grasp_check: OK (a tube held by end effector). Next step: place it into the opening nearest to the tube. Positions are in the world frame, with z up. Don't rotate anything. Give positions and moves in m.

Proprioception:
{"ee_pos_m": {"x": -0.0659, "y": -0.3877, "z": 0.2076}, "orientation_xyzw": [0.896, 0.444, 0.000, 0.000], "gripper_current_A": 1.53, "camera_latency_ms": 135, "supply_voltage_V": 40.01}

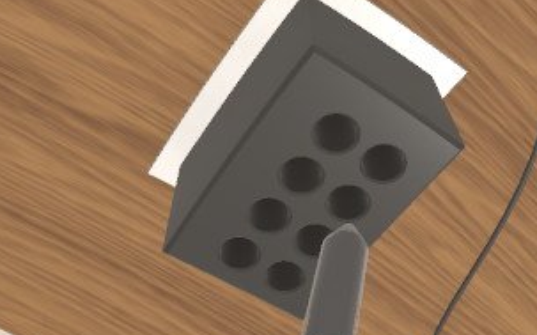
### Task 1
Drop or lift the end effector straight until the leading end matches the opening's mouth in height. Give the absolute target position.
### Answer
{"x": -0.0659, "y": -0.3877, "z": 0.1551}

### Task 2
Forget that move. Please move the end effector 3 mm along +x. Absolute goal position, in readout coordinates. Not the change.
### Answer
{"x": -0.0629, "y": -0.3877, "z": 0.2076}

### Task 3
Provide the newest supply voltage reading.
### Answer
40.01 V
